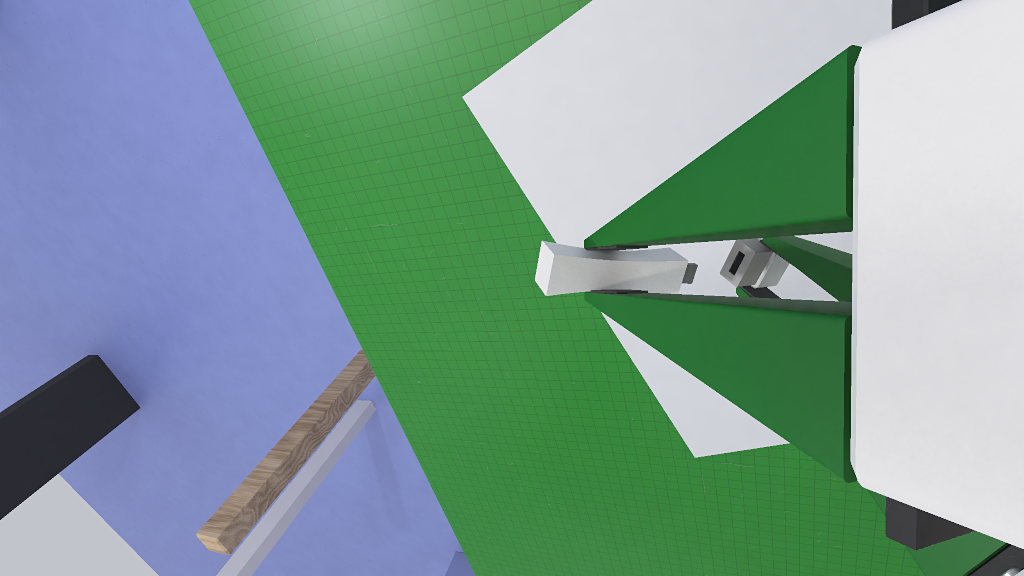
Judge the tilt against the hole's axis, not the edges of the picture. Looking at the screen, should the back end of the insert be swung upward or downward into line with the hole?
downward
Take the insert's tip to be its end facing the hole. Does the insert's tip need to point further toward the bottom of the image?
No
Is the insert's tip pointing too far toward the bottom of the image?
Yes
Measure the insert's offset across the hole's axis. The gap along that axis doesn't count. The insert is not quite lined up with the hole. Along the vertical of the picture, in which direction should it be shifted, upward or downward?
Upward
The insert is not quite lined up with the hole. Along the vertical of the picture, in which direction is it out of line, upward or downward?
Downward
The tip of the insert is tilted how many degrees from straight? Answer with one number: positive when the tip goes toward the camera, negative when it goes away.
+9°
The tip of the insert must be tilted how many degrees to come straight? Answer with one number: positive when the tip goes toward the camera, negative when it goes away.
-9°
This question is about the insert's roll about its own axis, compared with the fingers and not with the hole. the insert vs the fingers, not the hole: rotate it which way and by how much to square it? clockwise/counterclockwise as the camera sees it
counterclockwise, 24°
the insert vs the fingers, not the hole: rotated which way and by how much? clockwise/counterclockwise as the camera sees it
clockwise, 24°
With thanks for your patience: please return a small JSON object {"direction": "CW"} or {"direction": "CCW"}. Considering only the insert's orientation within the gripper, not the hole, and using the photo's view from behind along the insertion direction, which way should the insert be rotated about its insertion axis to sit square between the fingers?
{"direction": "CCW"}
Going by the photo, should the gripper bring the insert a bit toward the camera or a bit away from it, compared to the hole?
A bit toward the camera, 6.4 mm.
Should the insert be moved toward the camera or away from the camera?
toward the camera
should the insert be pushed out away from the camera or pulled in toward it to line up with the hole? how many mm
pulled in toward the camera, 6.4 mm
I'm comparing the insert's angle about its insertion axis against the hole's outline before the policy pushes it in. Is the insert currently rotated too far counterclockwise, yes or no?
Yes.
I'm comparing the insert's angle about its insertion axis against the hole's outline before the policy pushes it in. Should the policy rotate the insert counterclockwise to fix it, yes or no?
No.
